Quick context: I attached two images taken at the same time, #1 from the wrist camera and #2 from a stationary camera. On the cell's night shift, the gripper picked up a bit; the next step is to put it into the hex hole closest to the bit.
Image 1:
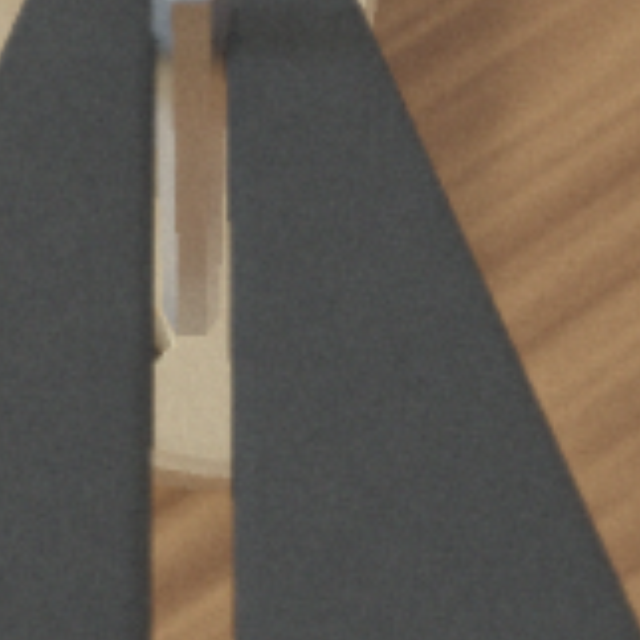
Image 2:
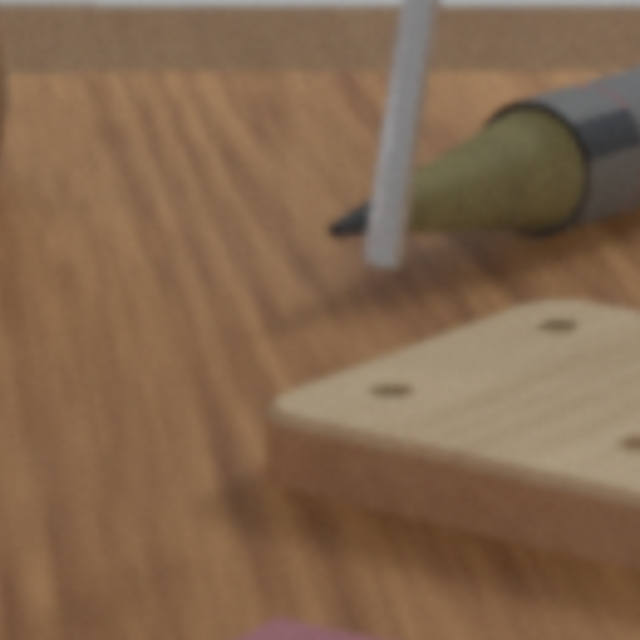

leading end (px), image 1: (191, 313)
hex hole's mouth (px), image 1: (139, 337)
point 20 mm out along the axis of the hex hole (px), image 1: (201, 274)
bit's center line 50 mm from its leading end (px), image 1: (191, 76)
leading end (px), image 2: (381, 265)
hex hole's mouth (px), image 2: (390, 389)
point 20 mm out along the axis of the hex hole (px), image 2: (396, 182)
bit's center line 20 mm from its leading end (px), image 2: (413, 52)
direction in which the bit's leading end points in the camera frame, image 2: [-0.15, 0.99, 0.00]
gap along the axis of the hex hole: 0.0121 m
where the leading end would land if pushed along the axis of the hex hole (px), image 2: (378, 391)
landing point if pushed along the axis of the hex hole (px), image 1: (154, 349)
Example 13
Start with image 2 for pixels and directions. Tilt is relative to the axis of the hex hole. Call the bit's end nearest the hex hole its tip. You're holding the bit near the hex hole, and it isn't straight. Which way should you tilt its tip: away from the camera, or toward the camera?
away
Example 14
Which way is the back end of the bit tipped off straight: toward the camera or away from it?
The back end is tipped away from the camera.
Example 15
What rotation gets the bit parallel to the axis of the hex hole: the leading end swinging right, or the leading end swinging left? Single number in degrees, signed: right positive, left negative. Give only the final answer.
7
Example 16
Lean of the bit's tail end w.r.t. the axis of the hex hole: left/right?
right
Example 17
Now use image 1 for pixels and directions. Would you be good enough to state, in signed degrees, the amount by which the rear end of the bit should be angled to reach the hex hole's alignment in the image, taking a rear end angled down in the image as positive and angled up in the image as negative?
+2°
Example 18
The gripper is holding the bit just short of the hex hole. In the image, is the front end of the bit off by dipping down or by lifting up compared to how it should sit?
down
